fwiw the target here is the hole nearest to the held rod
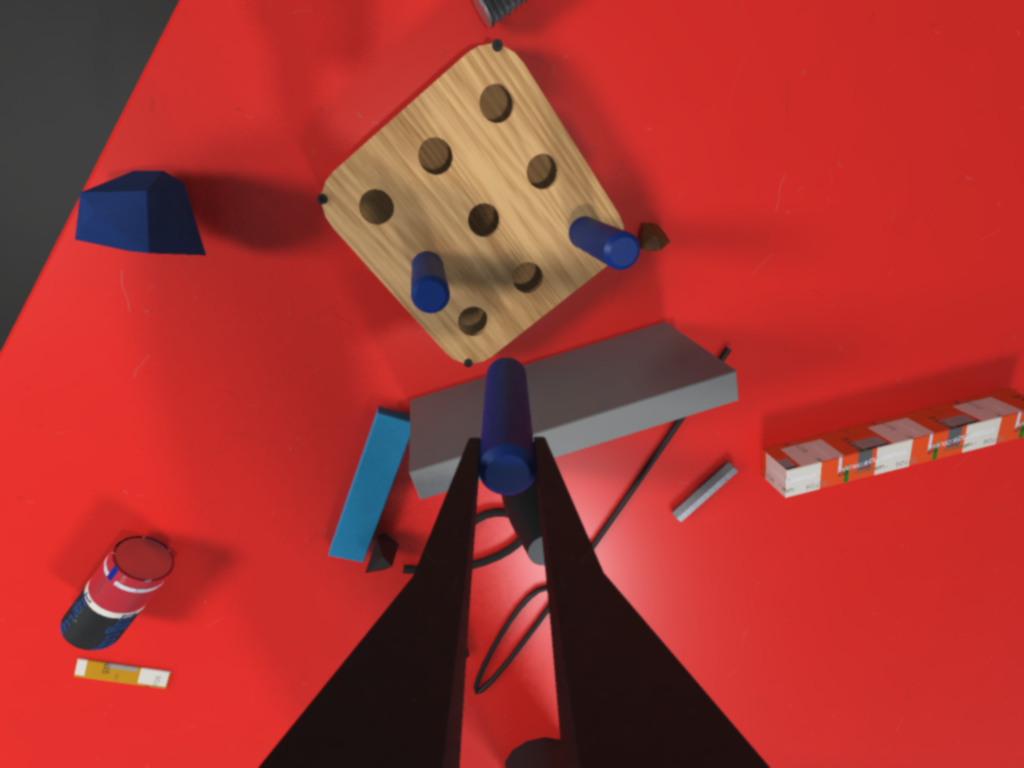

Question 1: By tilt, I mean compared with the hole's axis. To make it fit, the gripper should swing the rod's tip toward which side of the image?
Left
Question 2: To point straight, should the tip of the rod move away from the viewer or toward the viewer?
toward
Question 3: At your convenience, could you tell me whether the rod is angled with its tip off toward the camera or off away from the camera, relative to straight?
Away
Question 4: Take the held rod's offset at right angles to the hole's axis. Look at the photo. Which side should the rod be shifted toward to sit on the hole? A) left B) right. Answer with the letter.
A
